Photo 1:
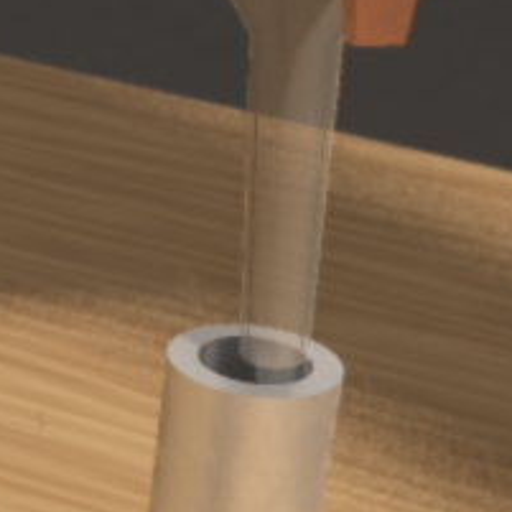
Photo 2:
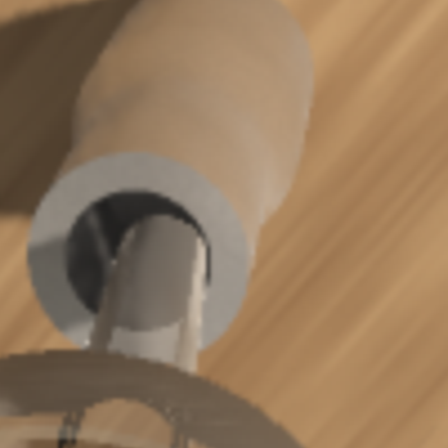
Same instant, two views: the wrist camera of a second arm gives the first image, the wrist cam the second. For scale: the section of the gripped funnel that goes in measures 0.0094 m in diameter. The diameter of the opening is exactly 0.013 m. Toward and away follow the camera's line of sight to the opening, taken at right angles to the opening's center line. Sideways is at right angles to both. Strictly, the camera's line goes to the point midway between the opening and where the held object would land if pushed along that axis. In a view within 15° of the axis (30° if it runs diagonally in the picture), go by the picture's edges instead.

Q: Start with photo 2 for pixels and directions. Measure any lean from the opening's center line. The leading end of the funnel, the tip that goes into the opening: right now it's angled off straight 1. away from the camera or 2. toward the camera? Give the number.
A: 2

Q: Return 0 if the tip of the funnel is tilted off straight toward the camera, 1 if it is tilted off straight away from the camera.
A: 0

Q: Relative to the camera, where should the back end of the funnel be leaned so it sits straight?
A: Toward the camera

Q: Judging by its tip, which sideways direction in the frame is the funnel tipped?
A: Left

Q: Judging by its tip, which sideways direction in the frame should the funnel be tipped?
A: Right

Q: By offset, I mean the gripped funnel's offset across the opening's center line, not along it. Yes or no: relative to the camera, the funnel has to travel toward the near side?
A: No

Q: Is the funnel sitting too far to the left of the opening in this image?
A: No
